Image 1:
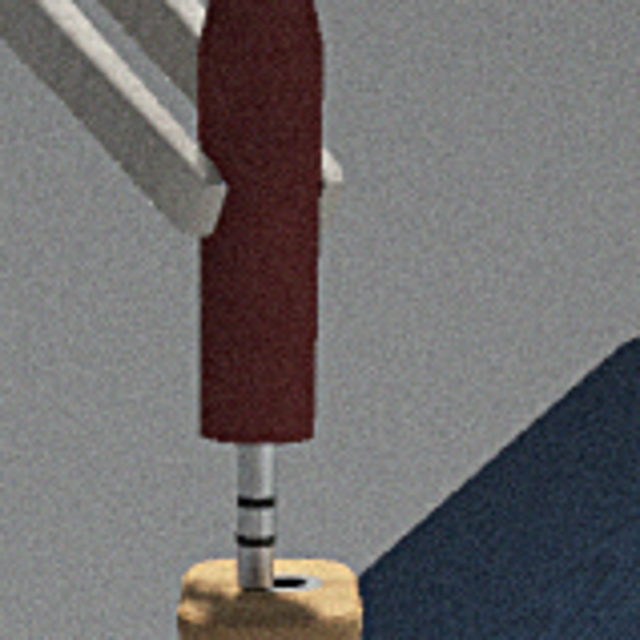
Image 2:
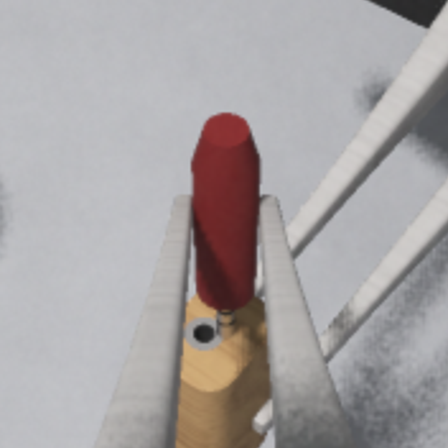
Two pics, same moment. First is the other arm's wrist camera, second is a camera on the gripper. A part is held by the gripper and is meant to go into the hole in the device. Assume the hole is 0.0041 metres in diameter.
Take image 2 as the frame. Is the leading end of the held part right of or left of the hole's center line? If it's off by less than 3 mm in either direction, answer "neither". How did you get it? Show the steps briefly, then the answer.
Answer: Tip at [225, 331], hole at [204, 333]
Gap along the axis ≈ 0.2 mm
Pushed straight in, it lands at [225, 332]
Its miss has a component of 21.4 px right
Scale that way ≈ 5.56 px/mm
Offset = 21.4 / 5.56 = 3.8 mm
Answer: Right
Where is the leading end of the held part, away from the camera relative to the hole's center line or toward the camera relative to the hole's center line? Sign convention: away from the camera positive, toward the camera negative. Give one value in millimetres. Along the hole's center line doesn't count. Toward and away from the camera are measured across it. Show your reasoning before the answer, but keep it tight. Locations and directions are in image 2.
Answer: Image 2: tip at [225, 331], hole at [204, 333]
Image 1: tip at [255, 588], hole at [285, 582]
Let g be the gap along the axis, d the offset away from image 2's camera, and s the offset to the right in image 2
s ≈ 3.8 mm
In image 2 it looks 0.4 mm out along the axis: 0.54 g + 0.84 d - 0.02 s = 0.4
In image 1 it looks -0.5 mm out along the axis: 0.97 g - 0.21 d - 0.16 s = -0.5
Solving: g = 0.2 mm, d = 0.4 mm
Answer: 0.4
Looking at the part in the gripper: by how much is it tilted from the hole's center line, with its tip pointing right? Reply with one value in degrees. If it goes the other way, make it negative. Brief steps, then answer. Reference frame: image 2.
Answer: Tip at [225, 331]
50 mm back along its center line: [226, 139]
If it were straight, that would be at [231, 140]
The difference has a component of 5.5 px left
At about 6.98 px/mm, that's 5.5 / 6.98 = 0.8 mm
Its rear end leans asin(0.8 / 50) = 1° that way, so its tip points right
Answer: 1
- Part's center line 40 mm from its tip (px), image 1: [260, 113]
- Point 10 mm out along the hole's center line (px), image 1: [285, 475]
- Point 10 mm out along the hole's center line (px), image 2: [204, 301]
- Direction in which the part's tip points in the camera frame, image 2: [0.01, 0.62, 0.78]
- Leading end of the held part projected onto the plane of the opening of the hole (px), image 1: [255, 590]
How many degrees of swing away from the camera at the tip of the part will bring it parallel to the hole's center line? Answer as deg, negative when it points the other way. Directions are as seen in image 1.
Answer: 0
